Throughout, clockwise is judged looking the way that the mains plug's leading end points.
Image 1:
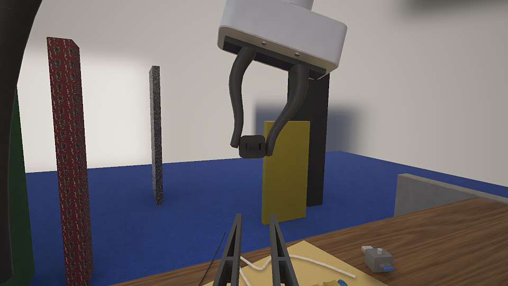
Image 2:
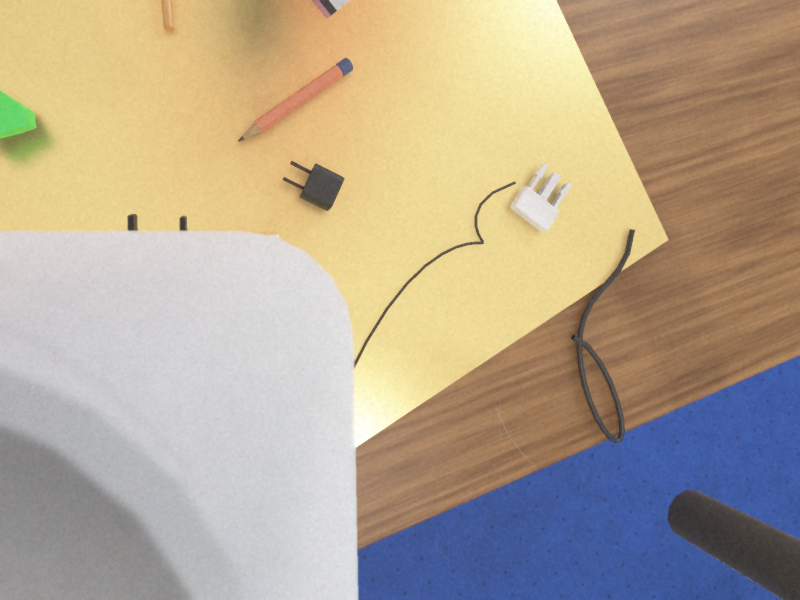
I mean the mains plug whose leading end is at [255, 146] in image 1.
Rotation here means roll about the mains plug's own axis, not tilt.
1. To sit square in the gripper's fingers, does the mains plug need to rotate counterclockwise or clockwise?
Counterclockwise
